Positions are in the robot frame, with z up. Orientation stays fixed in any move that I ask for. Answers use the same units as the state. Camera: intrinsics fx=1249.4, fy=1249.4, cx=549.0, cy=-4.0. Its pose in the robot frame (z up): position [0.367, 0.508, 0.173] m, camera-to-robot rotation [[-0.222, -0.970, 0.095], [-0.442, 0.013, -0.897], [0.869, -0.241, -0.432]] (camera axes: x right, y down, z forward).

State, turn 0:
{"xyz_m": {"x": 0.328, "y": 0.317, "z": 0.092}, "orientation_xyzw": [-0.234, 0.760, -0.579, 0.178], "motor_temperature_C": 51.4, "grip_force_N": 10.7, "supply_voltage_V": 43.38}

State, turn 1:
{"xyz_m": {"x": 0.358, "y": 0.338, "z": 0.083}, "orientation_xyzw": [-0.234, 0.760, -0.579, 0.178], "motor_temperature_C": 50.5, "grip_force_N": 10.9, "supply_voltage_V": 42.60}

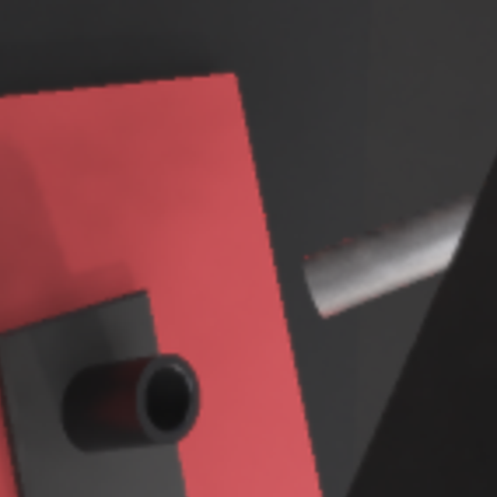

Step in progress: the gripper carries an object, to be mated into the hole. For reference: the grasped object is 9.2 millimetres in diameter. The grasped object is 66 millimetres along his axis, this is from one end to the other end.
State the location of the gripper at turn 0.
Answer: {"x": 0.328, "y": 0.317, "z": 0.092}
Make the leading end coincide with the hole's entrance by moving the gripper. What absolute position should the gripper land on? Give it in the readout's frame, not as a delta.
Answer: {"x": 0.345, "y": 0.340, "z": 0.053}
